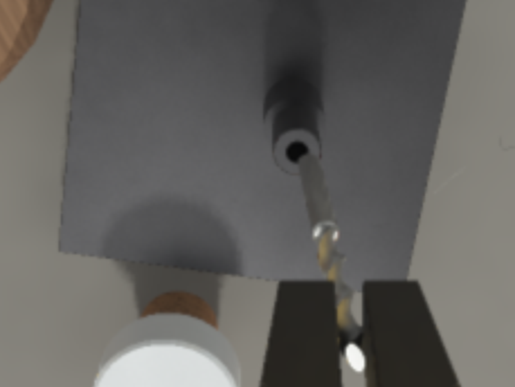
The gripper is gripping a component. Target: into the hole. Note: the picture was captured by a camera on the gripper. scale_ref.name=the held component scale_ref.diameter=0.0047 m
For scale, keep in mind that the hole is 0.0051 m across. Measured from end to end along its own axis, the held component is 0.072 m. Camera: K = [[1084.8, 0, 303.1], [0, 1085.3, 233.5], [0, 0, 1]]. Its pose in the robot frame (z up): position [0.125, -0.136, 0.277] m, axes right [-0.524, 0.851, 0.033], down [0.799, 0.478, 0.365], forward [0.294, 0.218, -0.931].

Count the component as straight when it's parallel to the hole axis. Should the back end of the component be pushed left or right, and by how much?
Left, 3°
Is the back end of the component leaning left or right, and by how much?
Right, 3°
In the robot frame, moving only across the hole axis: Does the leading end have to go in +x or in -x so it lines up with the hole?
+x
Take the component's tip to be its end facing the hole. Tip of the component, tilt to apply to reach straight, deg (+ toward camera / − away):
-5°
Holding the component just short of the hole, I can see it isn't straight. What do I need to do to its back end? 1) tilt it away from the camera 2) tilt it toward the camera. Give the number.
2
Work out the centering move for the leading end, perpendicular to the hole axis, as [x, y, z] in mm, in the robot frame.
[3.5, 0.0, 0.0]
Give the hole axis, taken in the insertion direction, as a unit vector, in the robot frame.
[0.00, 0.00, -1.00]
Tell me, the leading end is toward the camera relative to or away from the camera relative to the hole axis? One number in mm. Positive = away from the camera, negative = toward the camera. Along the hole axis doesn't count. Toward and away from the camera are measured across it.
-3
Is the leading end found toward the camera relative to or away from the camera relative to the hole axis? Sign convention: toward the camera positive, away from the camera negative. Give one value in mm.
3
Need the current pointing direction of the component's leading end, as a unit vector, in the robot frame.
[-0.04, -0.08, -1.00]
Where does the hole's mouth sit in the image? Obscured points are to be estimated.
(297, 152)
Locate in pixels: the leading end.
(309, 163)
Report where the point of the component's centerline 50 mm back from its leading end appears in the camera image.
(337, 283)
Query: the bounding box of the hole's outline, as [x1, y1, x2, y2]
[285, 140, 309, 163]
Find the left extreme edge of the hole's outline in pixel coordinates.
(285, 153)
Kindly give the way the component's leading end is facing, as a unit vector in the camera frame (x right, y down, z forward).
[-0.08, -0.43, 0.90]
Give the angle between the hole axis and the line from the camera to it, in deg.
17°
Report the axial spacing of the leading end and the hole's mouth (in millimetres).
18 mm
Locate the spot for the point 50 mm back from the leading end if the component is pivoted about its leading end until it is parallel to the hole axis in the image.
(321, 262)
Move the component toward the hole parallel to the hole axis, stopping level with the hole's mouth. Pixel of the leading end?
(306, 138)
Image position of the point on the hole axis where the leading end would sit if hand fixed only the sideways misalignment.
(299, 178)
